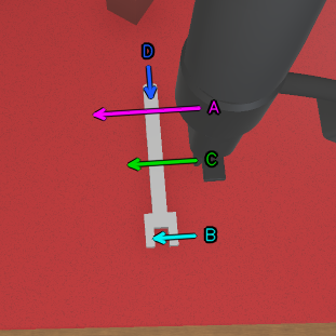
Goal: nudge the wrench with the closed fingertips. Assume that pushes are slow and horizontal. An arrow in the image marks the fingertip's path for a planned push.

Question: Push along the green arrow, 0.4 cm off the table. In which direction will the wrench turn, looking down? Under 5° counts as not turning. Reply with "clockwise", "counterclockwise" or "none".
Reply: counterclockwise
